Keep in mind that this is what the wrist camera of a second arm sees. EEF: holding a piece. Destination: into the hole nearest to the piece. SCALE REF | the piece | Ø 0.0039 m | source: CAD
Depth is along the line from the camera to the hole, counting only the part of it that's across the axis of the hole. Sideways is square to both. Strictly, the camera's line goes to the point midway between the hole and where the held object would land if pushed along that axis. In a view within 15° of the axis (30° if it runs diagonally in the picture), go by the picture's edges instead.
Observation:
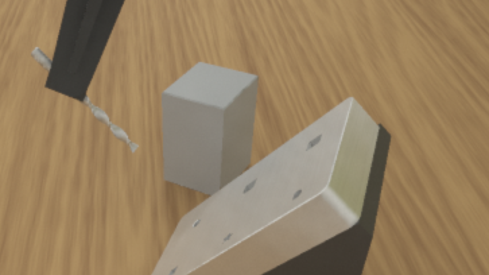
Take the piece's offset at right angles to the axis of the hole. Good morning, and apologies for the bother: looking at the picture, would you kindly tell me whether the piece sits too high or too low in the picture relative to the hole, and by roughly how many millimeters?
Too high, by 4.4 mm
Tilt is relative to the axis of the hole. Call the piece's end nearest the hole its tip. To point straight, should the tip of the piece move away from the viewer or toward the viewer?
toward
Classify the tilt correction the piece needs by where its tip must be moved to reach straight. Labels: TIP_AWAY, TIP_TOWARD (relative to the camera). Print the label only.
TIP_TOWARD
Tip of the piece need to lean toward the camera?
Yes
